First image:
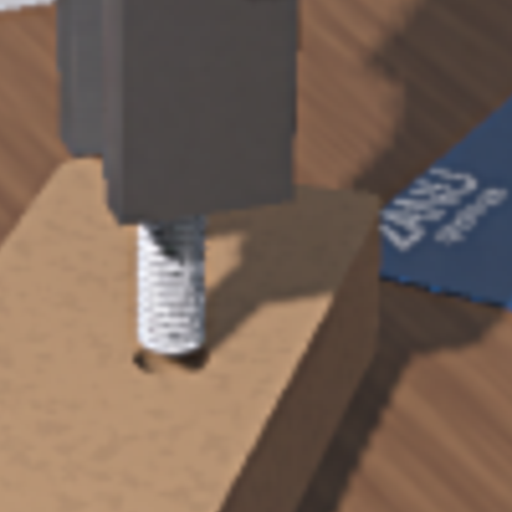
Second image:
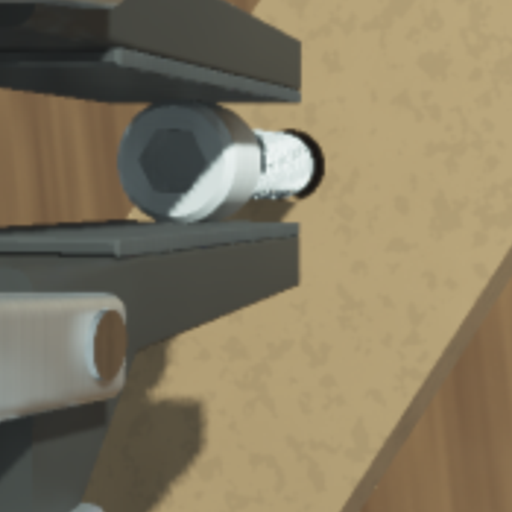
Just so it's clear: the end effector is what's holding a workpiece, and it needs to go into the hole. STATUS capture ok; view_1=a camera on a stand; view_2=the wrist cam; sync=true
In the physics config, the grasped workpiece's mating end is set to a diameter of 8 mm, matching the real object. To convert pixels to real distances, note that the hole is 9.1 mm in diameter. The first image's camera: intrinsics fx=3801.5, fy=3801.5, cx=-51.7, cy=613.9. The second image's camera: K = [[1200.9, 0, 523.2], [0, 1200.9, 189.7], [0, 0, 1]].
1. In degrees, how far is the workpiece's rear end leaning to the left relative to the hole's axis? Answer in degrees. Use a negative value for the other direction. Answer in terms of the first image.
0
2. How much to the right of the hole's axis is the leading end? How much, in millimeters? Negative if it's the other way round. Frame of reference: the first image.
0.0
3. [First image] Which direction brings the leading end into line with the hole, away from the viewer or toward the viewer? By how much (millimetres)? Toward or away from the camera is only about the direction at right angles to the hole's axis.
toward, 0.1 mm
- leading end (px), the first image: (171, 338)
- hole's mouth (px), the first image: (171, 358)
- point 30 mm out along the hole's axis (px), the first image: (174, 126)
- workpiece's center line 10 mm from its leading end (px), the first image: (172, 261)
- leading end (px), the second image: (282, 166)
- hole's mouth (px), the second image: (290, 165)
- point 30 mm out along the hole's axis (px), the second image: (184, 160)
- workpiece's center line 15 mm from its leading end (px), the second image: (233, 163)
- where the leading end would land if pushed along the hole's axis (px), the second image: (290, 166)
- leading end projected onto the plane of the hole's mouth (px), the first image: (171, 358)
